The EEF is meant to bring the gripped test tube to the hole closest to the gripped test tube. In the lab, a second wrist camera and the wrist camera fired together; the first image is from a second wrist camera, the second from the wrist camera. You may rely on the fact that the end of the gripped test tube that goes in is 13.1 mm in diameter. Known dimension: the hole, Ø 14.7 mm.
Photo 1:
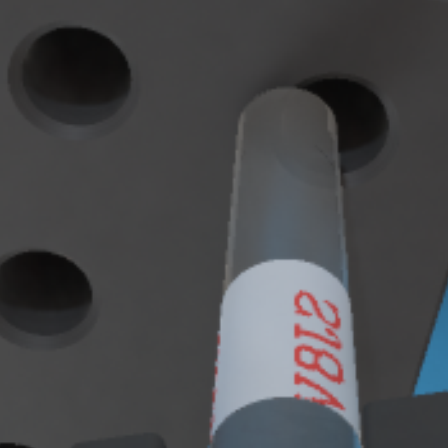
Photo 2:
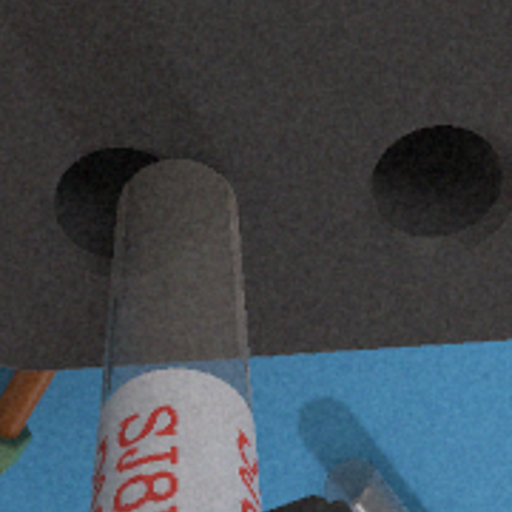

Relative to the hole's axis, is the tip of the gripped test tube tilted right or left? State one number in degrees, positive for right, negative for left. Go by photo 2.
+1
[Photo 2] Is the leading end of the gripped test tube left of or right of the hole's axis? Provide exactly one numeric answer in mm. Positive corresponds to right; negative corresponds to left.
+6.4
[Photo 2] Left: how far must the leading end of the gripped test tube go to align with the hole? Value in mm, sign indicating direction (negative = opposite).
+6.4
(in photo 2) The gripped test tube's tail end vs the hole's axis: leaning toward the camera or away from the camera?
Toward
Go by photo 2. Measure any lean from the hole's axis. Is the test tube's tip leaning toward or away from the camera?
It's leaning away from the camera.
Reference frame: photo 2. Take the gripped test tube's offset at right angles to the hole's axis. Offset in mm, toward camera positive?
0.8 mm
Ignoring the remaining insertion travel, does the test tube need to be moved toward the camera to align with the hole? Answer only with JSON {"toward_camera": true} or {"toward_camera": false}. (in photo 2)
{"toward_camera": false}
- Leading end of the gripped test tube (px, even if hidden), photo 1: [287, 127]
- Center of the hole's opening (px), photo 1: [335, 132]
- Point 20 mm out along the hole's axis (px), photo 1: [340, 212]
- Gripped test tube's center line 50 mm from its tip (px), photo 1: [285, 409]
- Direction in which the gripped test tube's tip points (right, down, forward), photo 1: [0.00, -0.38, 0.92]
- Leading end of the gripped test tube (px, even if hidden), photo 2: [177, 207]
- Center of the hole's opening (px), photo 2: [119, 211]
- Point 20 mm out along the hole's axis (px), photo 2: [115, 327]
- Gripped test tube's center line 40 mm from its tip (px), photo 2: [175, 459]
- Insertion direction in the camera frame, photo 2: [-0.02, -0.43, 0.90]
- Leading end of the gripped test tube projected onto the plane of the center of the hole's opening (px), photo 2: [177, 204]
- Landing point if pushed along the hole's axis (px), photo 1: [287, 125]
